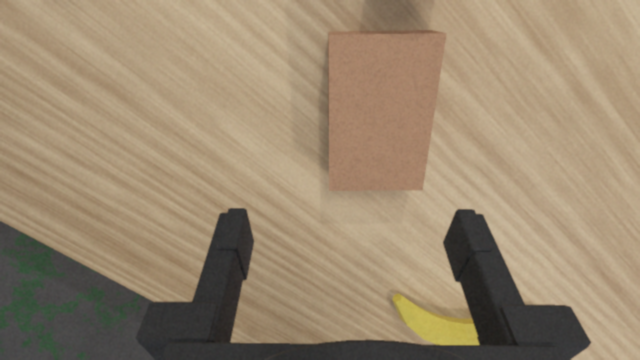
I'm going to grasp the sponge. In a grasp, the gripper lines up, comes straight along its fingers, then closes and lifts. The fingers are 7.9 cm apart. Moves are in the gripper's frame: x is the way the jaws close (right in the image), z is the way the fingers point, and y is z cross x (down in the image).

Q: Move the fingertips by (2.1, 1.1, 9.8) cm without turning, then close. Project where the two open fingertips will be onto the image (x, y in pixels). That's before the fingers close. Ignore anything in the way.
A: (311, 117) and (434, 117)

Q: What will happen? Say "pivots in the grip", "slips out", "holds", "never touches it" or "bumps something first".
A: holds
